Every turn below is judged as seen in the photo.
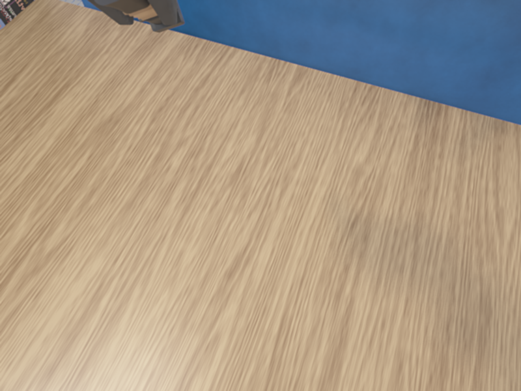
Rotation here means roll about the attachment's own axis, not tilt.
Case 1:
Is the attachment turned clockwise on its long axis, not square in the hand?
no

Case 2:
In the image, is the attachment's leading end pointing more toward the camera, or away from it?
away
